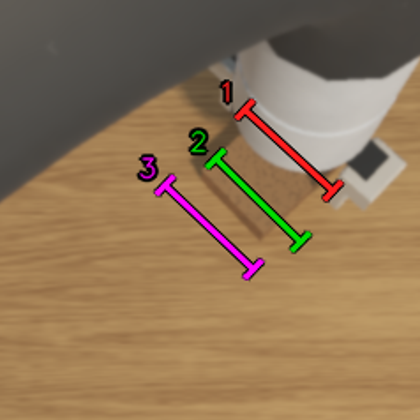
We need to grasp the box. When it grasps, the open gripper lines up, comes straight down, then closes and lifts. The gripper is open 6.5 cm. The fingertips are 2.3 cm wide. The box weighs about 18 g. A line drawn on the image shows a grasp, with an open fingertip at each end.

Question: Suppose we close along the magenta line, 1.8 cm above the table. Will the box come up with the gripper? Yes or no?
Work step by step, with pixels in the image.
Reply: Open fingertips: (165, 185) and (253, 269)
Way in: clear.
Between the pads: nothing. They close 0.5 cm to the side of it.
Answer: No
